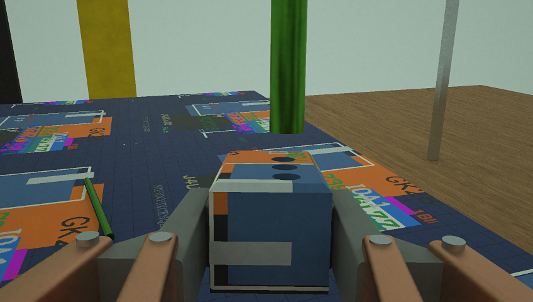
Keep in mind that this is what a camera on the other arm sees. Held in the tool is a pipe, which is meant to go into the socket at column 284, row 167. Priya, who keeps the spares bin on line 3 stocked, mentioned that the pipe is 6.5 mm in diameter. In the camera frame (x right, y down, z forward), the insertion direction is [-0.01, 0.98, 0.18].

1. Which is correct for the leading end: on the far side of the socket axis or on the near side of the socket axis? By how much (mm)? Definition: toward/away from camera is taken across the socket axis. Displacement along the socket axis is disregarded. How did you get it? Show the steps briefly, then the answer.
Leading end at (286, 131), socket at (284, 167)
Gap along the axis ≈ 16.7 mm
Pushed straight in, it lands at (285, 217)
Its miss has a component of 48.0 px to the near side
Scale that way ≈ 1.08 px/mm
Offset = 48.0 / 1.08 = 44.4 mm
Answer: Near side, 44.4 mm
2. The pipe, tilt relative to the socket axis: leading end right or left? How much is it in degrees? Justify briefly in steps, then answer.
Leading end at (286, 131)
20 mm back along its center line: (288, 20)
If it were straight, that would be at (288, 20)
The difference has a component of 0.0 px right
At about 5.63 px/mm, that's 0.0 / 5.63 = 0.0 mm
Its tail end leans asin(0.0 / 20) = 0° that way
Answer: 0 degrees
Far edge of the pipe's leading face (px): (286, 129)
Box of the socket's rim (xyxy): [271, 164, 297, 170]
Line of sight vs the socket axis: 77 degrees
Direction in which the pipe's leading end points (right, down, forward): [-0.01, 0.98, 0.18]
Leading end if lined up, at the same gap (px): (285, 110)
